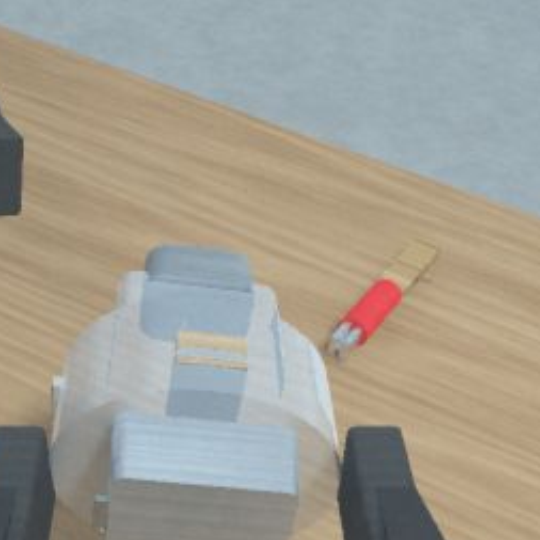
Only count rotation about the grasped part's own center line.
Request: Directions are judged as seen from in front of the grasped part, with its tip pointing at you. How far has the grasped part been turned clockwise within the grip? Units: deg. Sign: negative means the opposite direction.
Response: -8
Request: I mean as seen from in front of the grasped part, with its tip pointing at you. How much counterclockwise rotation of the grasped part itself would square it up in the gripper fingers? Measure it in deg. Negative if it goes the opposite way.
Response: -8
